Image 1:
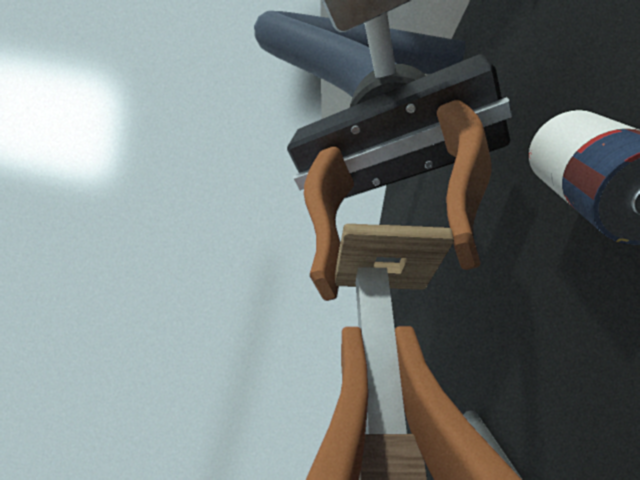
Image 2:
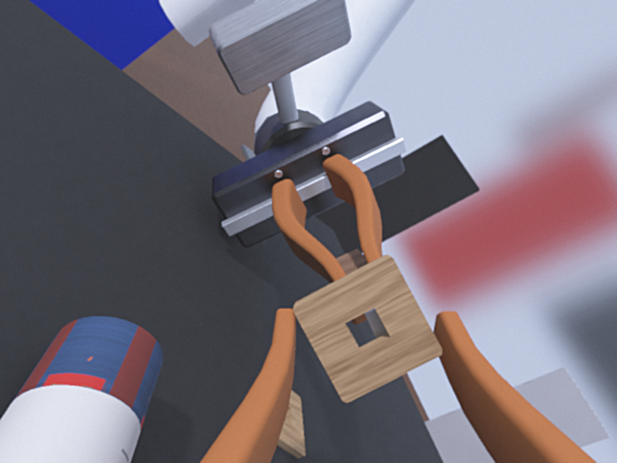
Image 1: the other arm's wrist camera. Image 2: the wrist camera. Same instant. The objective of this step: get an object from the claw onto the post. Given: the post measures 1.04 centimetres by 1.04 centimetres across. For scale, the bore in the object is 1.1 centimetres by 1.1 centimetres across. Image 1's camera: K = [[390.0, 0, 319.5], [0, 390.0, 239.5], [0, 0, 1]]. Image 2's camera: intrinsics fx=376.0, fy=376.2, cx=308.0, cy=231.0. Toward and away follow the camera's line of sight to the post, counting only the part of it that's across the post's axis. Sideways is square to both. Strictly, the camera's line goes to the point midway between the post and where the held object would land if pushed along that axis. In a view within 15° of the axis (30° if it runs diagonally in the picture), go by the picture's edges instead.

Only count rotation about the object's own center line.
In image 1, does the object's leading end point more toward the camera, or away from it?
toward

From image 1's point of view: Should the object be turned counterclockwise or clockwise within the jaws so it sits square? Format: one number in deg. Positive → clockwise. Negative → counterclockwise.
-29

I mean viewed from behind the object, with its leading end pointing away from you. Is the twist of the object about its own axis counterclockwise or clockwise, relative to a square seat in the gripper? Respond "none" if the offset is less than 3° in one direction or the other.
counterclockwise

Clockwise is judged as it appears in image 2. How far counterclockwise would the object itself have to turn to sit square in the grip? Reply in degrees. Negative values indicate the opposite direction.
-29

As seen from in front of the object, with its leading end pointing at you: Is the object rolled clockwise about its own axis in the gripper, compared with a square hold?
yes
